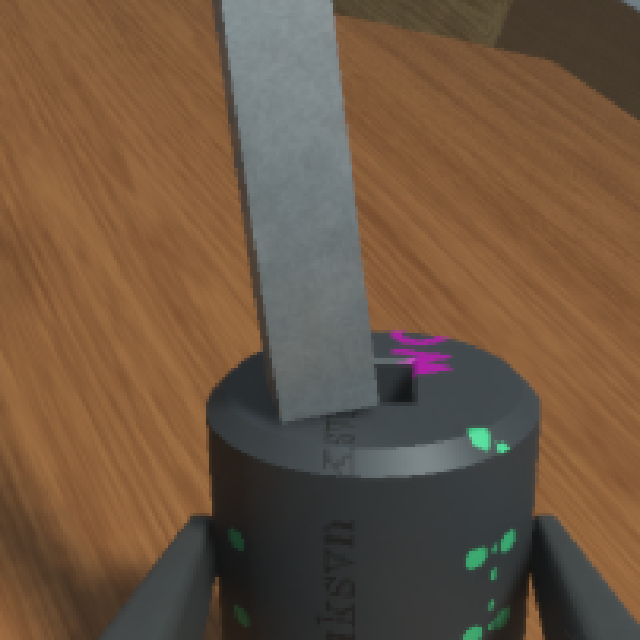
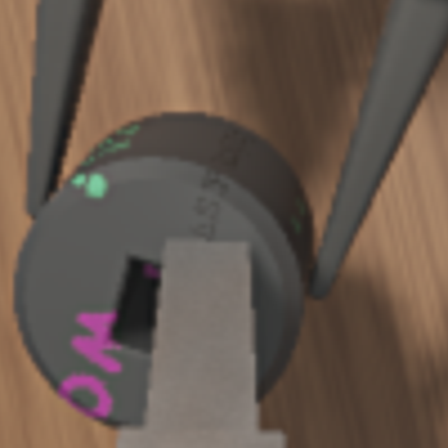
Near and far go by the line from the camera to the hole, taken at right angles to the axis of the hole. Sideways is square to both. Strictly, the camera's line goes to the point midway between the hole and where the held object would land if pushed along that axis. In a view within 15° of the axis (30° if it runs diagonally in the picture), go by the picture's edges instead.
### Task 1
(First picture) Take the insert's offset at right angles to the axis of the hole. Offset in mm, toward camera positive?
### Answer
5.8 mm
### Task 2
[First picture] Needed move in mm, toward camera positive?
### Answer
-5.8 mm
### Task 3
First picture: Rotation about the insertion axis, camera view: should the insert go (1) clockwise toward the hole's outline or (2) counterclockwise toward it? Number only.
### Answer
1
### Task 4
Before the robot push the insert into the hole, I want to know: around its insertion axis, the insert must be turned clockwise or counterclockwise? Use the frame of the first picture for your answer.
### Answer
Clockwise
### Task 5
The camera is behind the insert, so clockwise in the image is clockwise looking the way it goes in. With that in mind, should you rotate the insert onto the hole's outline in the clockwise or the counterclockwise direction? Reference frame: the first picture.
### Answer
Rotate it in the clockwise direction.
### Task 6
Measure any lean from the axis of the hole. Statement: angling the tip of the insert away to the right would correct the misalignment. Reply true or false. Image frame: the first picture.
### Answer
false
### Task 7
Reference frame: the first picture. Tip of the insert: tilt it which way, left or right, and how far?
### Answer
6° to the left
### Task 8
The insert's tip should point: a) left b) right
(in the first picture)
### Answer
a
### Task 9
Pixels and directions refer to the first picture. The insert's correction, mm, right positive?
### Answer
4.0 mm
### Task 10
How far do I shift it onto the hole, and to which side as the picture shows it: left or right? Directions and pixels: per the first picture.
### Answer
4.0 mm to the right
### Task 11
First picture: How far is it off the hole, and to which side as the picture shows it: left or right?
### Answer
4.0 mm to the left
